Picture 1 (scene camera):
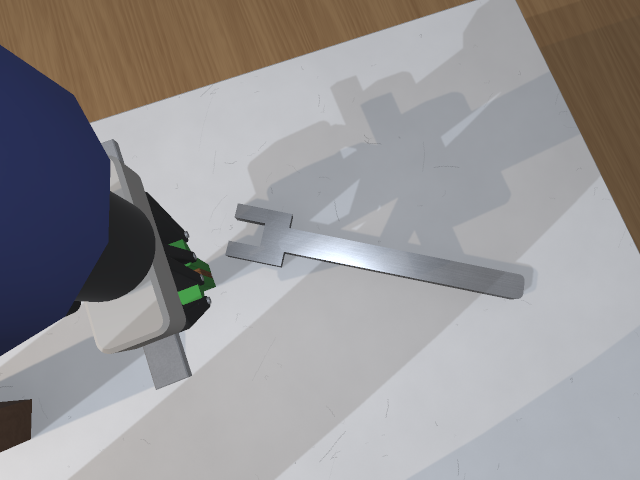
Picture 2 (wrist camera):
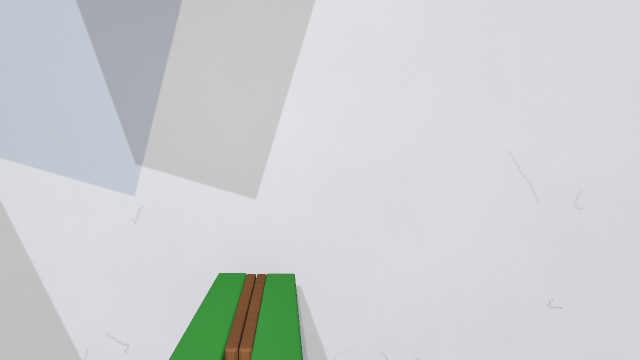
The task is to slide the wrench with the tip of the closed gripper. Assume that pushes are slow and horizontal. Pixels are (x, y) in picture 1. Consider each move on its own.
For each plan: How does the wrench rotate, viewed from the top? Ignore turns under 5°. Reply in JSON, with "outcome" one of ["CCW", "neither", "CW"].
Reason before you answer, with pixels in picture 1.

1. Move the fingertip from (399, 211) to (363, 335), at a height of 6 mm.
Center of mass: (361, 256)
Looking along the push, its line passes 17 mm left of the center of mass.
Pushing on the left turns it clockwise.
Answer: {"outcome": "CW"}

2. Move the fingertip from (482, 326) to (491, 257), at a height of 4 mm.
Center of mass: (361, 256)
Looking along the push, its line passes 95 mm right of the center of mass.
Pushing on the right turns it counterclockwise.
Answer: {"outcome": "CCW"}
